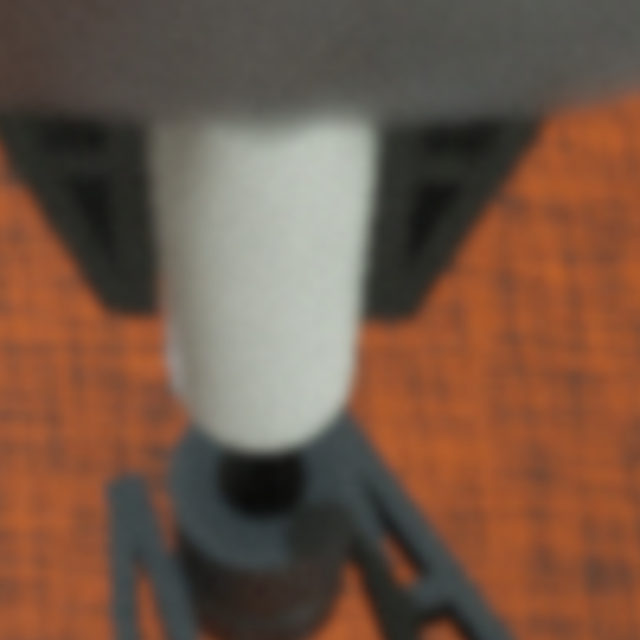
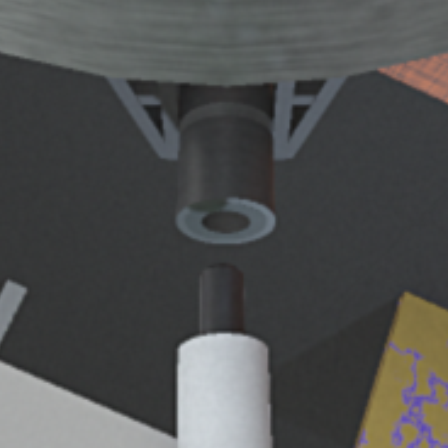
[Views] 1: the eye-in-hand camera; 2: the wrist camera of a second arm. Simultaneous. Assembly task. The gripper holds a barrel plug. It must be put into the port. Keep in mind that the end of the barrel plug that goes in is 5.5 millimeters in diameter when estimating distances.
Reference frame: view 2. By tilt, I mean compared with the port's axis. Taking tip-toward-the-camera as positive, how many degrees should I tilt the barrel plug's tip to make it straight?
2.4 degrees
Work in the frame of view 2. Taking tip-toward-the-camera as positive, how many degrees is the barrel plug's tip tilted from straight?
-2.4 degrees
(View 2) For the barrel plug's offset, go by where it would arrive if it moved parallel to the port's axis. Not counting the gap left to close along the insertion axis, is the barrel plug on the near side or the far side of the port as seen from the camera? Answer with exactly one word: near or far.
far
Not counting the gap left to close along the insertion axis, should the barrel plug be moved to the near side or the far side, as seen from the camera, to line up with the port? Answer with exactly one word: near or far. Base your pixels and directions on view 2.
near
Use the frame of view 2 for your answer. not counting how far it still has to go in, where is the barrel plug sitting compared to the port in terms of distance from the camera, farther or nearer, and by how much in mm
farther, 2 mm
